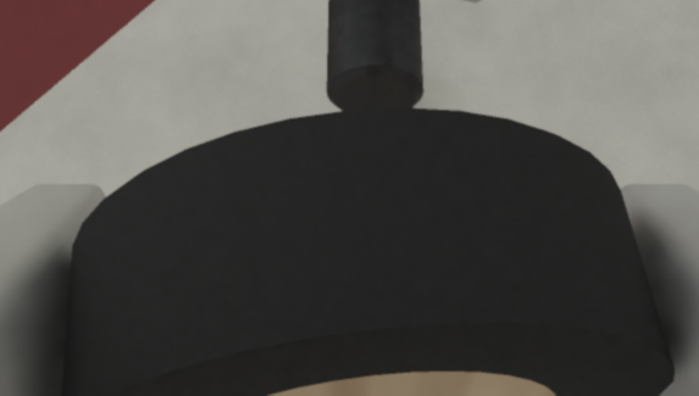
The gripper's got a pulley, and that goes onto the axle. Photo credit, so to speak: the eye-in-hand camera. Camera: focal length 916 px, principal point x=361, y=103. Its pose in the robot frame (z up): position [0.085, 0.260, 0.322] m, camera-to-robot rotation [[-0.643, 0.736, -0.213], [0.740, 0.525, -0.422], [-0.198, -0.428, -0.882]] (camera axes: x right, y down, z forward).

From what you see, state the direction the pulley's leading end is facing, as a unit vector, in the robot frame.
[-0.66, -0.75, -0.10]
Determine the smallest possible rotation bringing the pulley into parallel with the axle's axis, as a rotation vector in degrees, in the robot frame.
[0, 1, -6]
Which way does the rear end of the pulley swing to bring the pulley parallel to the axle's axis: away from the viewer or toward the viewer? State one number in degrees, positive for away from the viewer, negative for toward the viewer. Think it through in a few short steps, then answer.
If it were straight, the pulley would be seen about 68° from end-on
It's seen about 66° from end-on
Its rear end leans 68 - 66 = 2° toward the viewer, so its leading end points away from the viewer
Final answer: 2
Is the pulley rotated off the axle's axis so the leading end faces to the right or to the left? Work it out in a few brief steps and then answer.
Leading end at x=351, y=250
10 mm back along its center line: x=363, y=360
If it were straight, that would be at x=350, y=362
The difference has a component of 13.1 px to the right
At about 12.02 px/mm, that's 13.1 / 12.02 = 1.1 mm
Its rear end leans asin(1.1 / 10) = 6° that way, so its leading end points to the left
Final answer: Left
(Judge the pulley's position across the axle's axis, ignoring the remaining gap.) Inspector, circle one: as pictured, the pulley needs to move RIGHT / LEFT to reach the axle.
Right
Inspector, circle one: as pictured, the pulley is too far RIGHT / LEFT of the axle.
Left
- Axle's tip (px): x=375, y=98
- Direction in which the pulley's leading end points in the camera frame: [-0.11, -0.83, 0.55]
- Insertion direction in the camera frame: [0.00, -0.85, 0.52]
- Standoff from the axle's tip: 15.8 mm
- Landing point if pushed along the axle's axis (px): x=352, y=99
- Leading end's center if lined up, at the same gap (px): x=376, y=249
